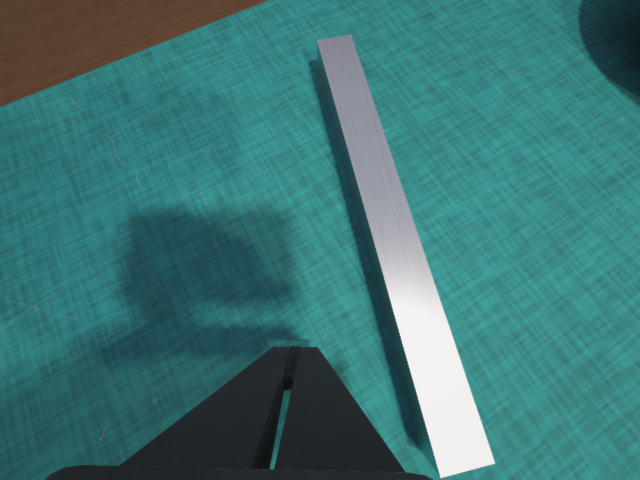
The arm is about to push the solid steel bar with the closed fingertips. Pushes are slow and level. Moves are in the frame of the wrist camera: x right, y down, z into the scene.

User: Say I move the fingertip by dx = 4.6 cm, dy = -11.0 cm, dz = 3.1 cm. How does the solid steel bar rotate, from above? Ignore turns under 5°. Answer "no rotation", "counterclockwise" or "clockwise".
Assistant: clockwise

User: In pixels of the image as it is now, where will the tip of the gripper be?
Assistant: [384, 127]

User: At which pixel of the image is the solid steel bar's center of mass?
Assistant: [380, 209]

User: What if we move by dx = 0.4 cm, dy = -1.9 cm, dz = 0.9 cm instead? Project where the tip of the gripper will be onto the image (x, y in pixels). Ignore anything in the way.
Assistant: [305, 301]
